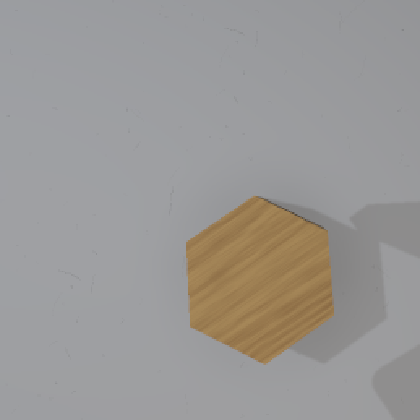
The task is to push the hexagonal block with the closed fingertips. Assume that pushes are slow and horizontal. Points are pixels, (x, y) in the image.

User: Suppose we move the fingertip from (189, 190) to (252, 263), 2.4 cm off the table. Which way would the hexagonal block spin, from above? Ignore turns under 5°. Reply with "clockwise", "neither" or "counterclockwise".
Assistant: neither
